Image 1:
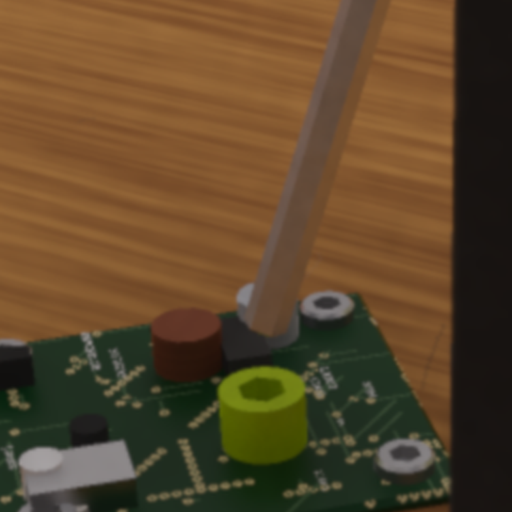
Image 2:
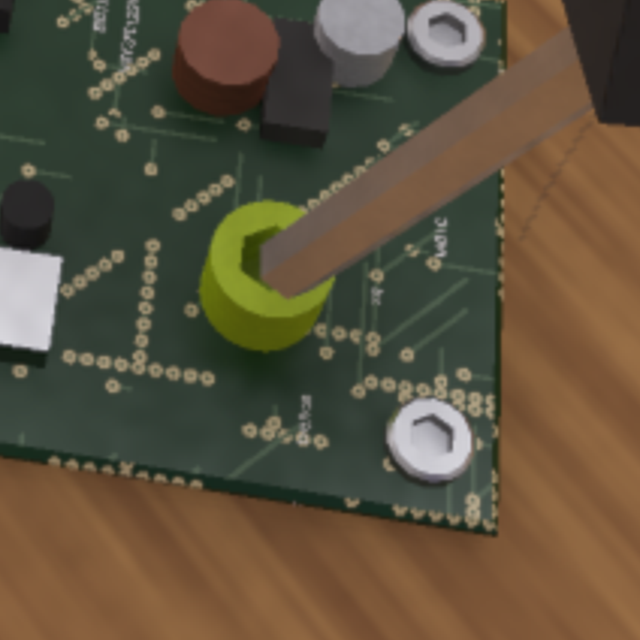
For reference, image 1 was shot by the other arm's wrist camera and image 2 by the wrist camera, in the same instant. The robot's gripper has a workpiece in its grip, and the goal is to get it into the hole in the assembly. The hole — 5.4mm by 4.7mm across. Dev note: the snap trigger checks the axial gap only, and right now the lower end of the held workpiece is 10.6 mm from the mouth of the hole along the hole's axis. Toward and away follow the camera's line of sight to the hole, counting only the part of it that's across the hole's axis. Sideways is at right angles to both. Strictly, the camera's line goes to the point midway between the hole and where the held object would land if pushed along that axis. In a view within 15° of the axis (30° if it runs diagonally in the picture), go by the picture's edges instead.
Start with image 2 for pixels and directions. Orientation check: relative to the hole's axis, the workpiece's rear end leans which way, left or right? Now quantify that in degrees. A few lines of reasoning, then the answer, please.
Bottom at (285, 268)
30 mm back along its center line: (539, 95)
If it were straight, that would be at (372, 48)
The difference has a component of 175.6 px right
At about 18.65 px/mm, that's 175.6 / 18.65 = 9.4 mm
Its rear end leans asin(9.4 / 30) = 18° that way, so its bottom points left
Answer: Right, 18°

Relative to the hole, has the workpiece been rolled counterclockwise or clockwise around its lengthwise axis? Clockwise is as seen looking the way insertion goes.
Counterclockwise

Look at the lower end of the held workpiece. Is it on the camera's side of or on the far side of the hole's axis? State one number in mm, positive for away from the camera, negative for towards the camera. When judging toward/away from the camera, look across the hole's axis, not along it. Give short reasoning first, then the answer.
Image 2: bottom at (285, 268), hole at (273, 258)
Image 1: bottom at (264, 327), hole at (261, 389)
Let g be the gap along the axis, d the offset away from image 2's camera, and s the offset to the right in image 2
s ≈ 1.0 mm
In image 2 it looks -0.4 mm out along the axis: 0.43 g + 0.9 d - 0.01 s = -0.4
In image 1 it looks 6.3 mm out along the axis: 0.86 g + 0.51 d - 0.04 s = 6.3
Solving: g = 10.6 mm, d = -5.5 mm
Answer: -5.5
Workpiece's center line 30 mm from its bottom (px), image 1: (347, 58)
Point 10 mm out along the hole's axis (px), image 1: (256, 307)
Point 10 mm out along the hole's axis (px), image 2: (295, 199)
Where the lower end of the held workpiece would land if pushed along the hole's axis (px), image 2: (261, 328)
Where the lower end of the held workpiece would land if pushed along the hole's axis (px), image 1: (269, 416)

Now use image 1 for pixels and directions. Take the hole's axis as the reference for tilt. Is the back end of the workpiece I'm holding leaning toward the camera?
No.

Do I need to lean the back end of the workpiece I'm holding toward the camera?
Yes.
